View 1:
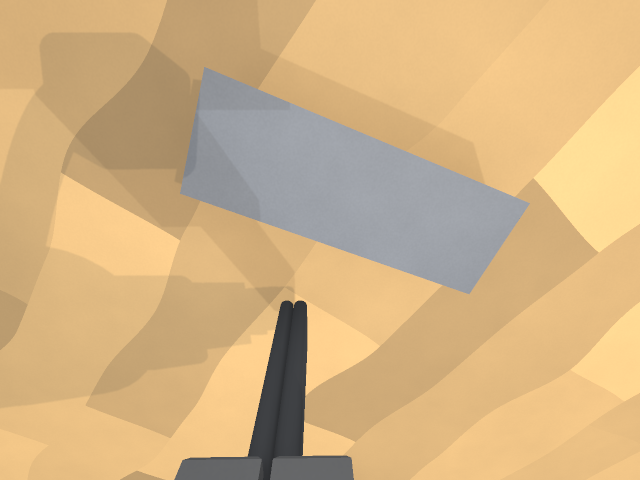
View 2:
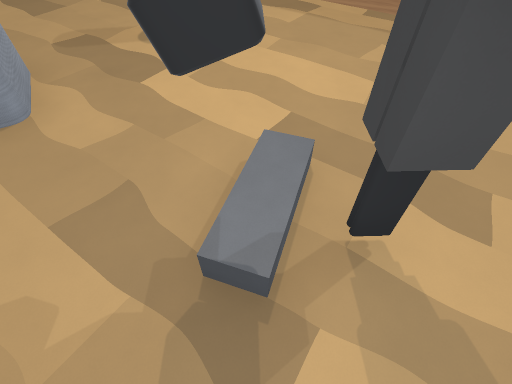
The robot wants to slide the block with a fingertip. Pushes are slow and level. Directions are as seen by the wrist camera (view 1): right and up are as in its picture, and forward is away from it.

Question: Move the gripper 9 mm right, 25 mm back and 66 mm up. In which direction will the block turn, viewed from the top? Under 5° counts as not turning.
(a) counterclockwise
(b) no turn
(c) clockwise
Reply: c
